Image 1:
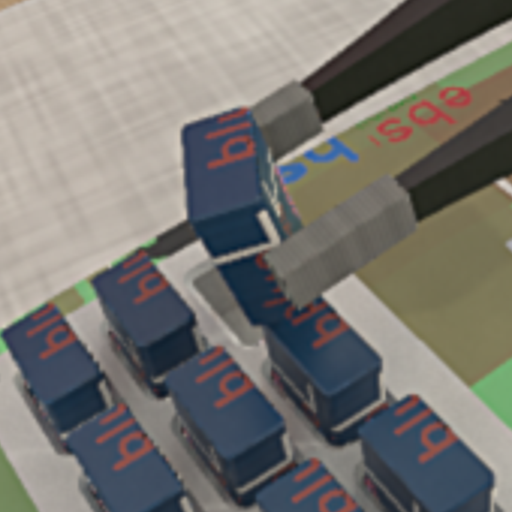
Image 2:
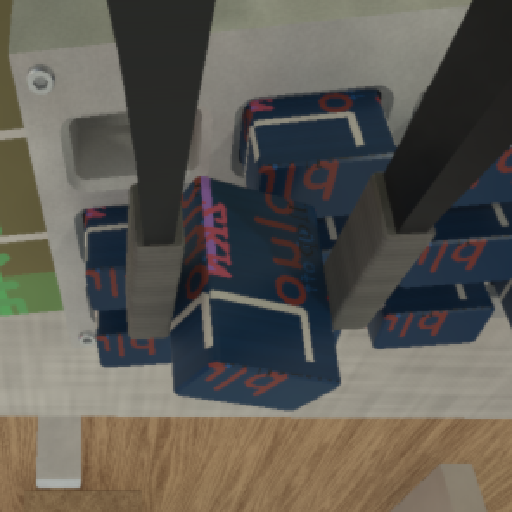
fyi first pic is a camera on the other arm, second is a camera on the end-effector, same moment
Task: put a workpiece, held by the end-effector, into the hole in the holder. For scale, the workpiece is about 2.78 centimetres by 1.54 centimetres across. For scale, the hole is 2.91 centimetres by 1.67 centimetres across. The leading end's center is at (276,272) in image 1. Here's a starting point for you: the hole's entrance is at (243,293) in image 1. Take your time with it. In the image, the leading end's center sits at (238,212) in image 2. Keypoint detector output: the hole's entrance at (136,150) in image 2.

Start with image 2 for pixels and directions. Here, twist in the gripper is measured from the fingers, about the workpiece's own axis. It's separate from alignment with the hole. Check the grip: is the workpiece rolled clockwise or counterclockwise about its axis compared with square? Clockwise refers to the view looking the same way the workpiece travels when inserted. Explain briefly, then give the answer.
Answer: Across its leading end, its midline runs from (180,197) to (292,226)
Square in the fingers, that would run from (172,214) to (304,210)
So it's rolled about 23° clockwise
=> clockwise
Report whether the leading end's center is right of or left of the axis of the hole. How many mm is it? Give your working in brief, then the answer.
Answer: Leading end at (238,212), hole at (136,150)
Gap along the axis ≈ 23.5 mm
Pushed straight in, it lands at (225,137)
Its miss has a component of 89.9 px right
Scale that way ≈ 4.57 px/mm
Offset = 89.9 / 4.57 = 19.7 mm
=> right, 19.7 mm
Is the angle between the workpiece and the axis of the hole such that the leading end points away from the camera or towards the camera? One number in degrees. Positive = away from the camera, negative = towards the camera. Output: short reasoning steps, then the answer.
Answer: Leading end at (238,212)
30 mm back along its center line: (252,346)
If it were straight, that would be at (258,330)
The difference has a component of 17.9 px away from the camera
At about 3.23 px/mm, that's 17.9 / 3.23 = 5.5 mm
Its tail end leans asin(5.5 / 30) = 11° that way, so its leading end points towards the camera
=> -11
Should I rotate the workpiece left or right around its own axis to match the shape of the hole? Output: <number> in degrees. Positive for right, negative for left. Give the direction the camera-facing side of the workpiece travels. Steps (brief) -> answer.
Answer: Across its leading end, its midline runs from (180,197) to (292,226)
Matched to the hole, that would run from (172,217) to (305,207)
So it's rolled about 27° right
=> -27
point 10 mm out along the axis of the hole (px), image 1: (236,266)
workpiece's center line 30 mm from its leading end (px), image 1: (233,188)
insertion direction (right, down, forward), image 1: [0.07, 0.63, 0.78]
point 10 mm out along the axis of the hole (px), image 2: (138,181)
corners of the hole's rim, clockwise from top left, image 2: (67,124), (203,111), (200,175), (76,186)
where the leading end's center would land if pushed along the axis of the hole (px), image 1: (290,336)
